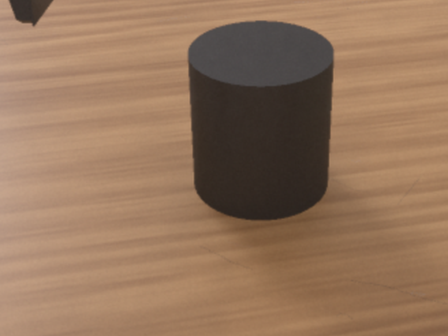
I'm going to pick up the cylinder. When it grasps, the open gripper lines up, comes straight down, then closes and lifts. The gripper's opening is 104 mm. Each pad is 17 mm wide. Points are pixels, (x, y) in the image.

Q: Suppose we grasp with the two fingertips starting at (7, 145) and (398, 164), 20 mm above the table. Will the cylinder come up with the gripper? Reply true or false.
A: false
